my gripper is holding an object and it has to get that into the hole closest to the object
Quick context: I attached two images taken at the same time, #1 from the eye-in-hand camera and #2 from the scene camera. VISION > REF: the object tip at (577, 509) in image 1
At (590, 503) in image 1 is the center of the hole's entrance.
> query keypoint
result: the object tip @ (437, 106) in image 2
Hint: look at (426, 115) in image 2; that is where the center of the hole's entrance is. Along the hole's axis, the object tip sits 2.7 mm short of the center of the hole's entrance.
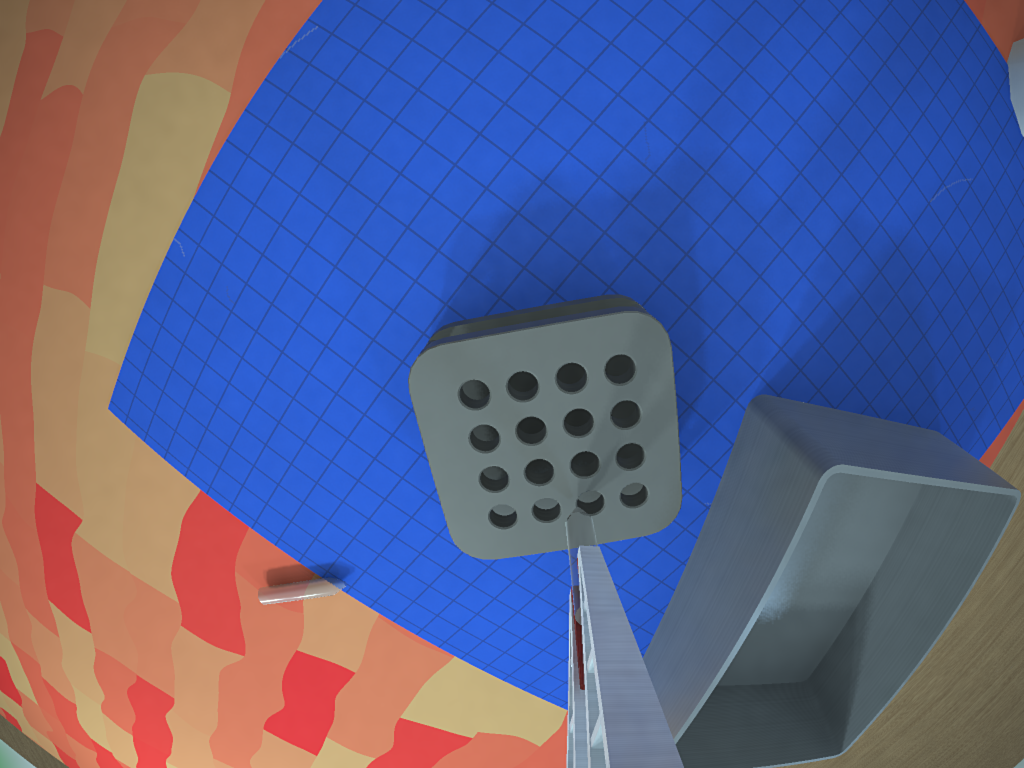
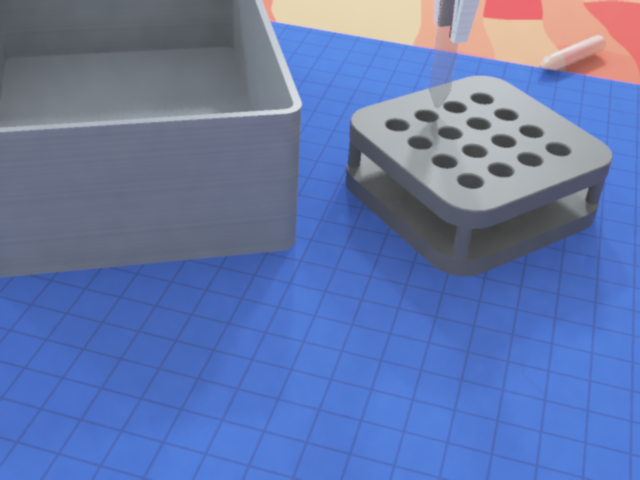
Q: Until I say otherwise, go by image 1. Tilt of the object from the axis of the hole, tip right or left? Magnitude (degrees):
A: 0°

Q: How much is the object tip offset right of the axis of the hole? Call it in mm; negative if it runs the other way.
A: -4.5

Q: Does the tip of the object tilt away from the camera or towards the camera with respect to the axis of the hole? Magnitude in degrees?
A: 0°
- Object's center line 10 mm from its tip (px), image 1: (580, 528)
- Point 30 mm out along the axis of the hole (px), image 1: (602, 563)
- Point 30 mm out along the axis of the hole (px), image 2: (436, 42)
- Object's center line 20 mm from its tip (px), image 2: (444, 58)
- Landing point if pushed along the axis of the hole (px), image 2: (436, 113)
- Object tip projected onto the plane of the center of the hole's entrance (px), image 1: (576, 505)
